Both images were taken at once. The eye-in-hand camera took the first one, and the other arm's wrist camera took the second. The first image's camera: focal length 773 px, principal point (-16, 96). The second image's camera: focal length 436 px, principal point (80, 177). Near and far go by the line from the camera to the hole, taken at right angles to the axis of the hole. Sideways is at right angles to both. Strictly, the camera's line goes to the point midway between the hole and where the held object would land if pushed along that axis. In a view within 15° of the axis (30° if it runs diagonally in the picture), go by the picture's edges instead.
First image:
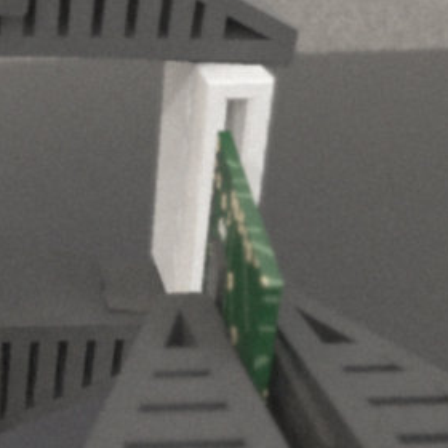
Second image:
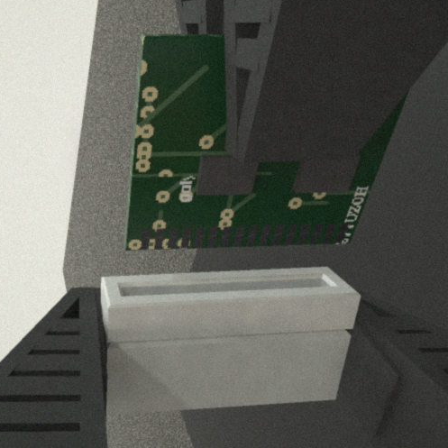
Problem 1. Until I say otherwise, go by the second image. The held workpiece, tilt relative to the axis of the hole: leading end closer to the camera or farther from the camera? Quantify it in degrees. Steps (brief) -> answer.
Leading end at (237, 244)
10 mm back along its center line: (251, 187)
If it were straight, that would be at (245, 183)
The difference has a component of 3.1 px closer to the camera
At about 2.27 px/mm, that's 3.1 / 2.27 = 1.4 mm
Its tail end leans asin(1.4 / 10) = 8° that way, so its leading end points farther from the camera
Final answer: farther, 8 degrees
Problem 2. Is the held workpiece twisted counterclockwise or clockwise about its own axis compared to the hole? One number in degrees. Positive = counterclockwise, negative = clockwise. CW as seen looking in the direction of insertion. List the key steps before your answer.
Across its leading end, its midline runs from (124, 248) to (346, 241)
Matched to the hole, that would run from (124, 248) to (346, 241)
So it's rolled about 0°
Final answer: 0
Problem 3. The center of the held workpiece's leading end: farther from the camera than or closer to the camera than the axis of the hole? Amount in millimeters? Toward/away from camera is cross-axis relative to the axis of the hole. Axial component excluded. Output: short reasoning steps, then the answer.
The second image: leading end at (237, 244), hole at (226, 284)
The first image: leading end at (210, 250), hole at (225, 217)
Let g be the gap along the axis, d the offset away from the second image's camera, and s the offset to the right in the second image
s ≈ 0.9 mm
In the second image it looks 6.1 mm out along the axis: 0.85 g + 0.52 d = 6.1
In the first image it looks -3.8 mm across the axis (right is positive): 0.55 d - 0.83 s = -3.8
Solving: g = 10.6 mm, d = -5.6 mm
Final answer: closer, 5.6 mm
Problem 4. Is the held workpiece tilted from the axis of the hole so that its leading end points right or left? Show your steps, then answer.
Leading end at (237, 244)
10 mm back along its center line: (251, 187)
If it were straight, that would be at (245, 183)
The difference has a component of 5.9 px right
At about 7.49 px/mm, that's 5.9 / 7.49 = 0.8 mm
Its tail end leans asin(0.8 / 10) = 5° that way, so its leading end points left
Final answer: left
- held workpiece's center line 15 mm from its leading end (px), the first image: (227, 326)
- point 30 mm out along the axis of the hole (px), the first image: (310, 363)
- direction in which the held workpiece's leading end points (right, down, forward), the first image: [0.14, -0.39, 0.91]
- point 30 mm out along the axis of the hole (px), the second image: (248, 110)
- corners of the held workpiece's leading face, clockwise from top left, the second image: (123, 245), (343, 238), (349, 244), (125, 251)
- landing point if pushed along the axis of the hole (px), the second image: (230, 303)
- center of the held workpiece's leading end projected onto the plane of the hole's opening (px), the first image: (189, 208)
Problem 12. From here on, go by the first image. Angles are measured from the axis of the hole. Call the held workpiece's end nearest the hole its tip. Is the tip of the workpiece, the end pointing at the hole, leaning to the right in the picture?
Yes
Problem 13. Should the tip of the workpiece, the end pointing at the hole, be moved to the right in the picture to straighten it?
No
